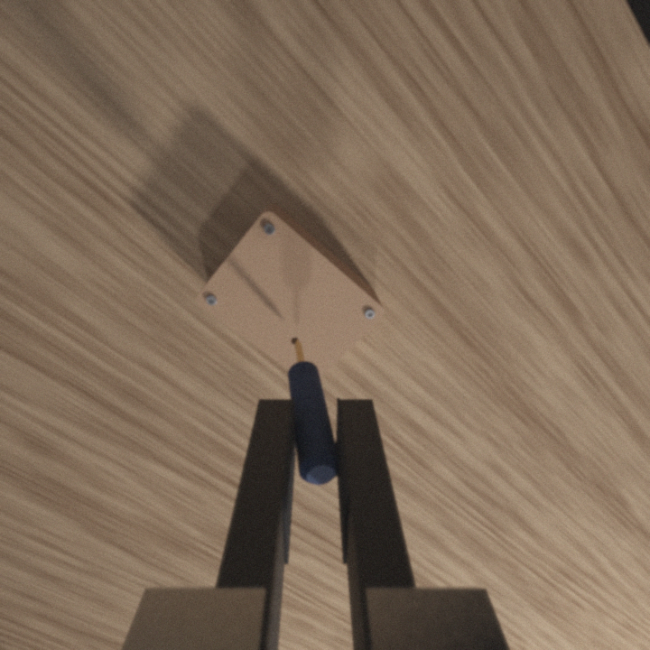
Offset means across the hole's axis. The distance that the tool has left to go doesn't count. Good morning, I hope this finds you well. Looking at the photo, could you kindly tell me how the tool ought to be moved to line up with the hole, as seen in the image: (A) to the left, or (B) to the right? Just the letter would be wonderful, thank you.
A

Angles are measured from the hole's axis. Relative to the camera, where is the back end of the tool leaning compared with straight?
Away from the camera

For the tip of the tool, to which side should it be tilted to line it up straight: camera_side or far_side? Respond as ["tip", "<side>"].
["tip", "far_side"]

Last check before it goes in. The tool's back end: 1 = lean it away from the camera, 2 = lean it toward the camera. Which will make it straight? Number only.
2

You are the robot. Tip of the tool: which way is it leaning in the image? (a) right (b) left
b

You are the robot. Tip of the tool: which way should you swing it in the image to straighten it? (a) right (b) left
a

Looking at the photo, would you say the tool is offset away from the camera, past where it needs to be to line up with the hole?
No

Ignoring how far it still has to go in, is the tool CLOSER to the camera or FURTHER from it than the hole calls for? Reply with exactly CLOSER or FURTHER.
CLOSER

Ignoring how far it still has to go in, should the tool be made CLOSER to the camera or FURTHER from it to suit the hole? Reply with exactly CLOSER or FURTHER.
FURTHER
